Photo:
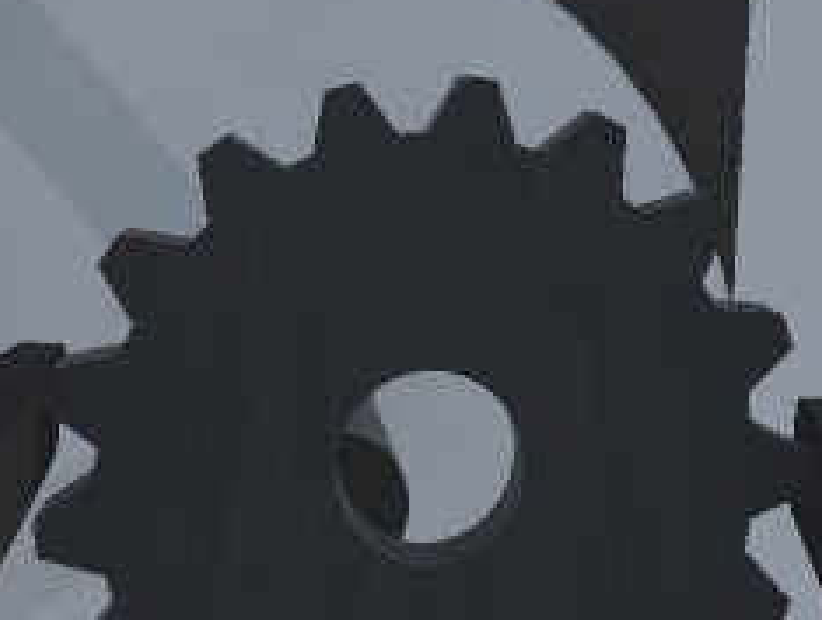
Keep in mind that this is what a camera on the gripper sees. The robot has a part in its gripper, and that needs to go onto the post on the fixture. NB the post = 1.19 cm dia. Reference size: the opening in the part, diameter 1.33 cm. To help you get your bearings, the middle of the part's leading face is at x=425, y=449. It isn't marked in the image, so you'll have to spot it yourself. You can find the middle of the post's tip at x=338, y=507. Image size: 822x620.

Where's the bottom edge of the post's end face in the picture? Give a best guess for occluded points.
x=337, y=582
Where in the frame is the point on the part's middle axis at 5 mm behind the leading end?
x=428, y=461
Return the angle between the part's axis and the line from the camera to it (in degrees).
10°
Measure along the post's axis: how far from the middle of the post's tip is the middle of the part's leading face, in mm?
Can't tell exactly when looking along the axis: probably 12 to 30 mm. A look from the side would help.
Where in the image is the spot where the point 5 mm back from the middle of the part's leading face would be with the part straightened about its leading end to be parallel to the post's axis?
x=430, y=460
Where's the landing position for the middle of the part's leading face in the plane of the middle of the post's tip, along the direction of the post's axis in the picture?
x=405, y=409
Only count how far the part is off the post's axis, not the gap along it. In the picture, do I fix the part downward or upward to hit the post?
Fix it downward in the picture.
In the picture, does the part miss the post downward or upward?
It misses upward in the picture.
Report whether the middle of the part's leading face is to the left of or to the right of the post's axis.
right
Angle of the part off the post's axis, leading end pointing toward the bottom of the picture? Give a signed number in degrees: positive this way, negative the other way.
-1
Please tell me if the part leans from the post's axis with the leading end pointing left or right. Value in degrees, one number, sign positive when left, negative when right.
-2
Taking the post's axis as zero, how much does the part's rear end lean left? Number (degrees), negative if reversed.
+2
